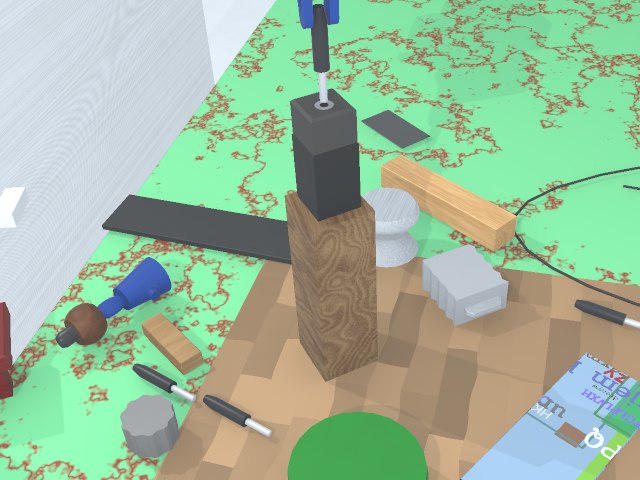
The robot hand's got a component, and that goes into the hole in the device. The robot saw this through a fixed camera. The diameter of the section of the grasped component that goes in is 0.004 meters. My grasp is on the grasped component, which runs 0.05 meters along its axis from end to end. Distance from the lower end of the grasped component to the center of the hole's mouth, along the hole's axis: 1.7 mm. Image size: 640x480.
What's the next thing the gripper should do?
It's lined up and straight, so push it straight in.
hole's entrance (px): (324, 104)
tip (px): (323, 101)
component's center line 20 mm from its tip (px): (321, 65)
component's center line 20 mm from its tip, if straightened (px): (321, 65)
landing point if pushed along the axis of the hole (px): (324, 104)
